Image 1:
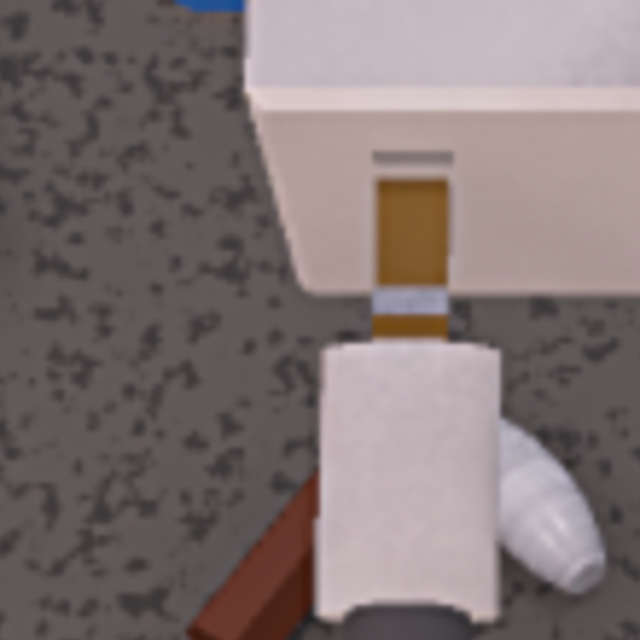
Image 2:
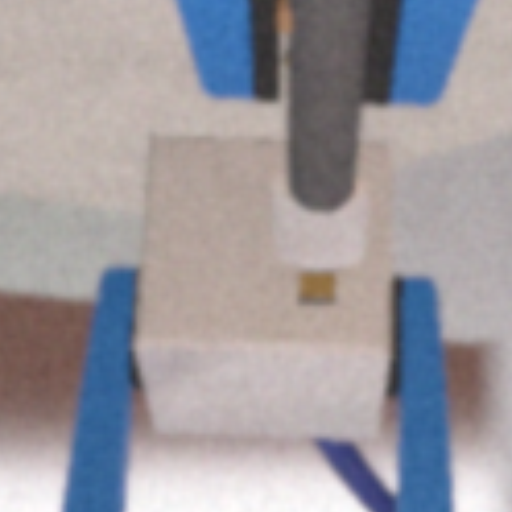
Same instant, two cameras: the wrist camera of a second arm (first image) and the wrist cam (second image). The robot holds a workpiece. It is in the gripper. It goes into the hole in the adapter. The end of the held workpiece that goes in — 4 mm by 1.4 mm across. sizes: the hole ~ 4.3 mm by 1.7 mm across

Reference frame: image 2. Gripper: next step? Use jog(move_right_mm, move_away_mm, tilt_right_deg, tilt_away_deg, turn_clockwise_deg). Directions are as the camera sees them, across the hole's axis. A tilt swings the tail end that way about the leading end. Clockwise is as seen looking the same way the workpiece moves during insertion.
jog(0.0, -0.1, 0, 0, 0)
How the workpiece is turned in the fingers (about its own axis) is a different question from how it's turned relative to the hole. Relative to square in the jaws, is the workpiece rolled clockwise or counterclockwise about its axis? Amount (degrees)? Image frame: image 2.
Unclear from this view: probably between 12.0 degrees clockwise and 18.0 degrees counterclockwise. A closer look or another angle would help.
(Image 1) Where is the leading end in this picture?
[413, 181]
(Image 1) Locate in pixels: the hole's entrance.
[413, 158]
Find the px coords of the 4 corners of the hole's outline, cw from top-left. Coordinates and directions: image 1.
[372, 151], [452, 151], [453, 165], [374, 165]
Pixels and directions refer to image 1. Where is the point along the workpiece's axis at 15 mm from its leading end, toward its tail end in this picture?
[409, 445]
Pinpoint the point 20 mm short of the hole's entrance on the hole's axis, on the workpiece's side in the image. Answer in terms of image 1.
[408, 512]
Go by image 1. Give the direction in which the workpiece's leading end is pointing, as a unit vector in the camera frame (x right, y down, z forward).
[0.00, -0.98, 0.22]
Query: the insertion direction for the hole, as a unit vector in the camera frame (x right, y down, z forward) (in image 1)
[0.00, -0.98, 0.22]
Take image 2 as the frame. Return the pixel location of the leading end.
[317, 292]
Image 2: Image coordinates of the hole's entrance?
[317, 298]
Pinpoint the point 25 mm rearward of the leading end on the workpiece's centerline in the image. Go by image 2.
[321, 178]
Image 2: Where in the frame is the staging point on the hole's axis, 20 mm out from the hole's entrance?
[320, 212]
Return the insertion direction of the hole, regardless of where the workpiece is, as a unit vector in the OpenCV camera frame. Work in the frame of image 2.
[-0.01, 0.26, 0.97]
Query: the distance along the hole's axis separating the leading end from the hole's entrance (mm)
1.3 mm
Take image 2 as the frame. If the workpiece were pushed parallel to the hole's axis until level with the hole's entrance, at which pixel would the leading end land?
[316, 297]
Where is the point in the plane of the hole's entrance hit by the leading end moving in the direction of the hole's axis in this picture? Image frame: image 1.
[413, 159]
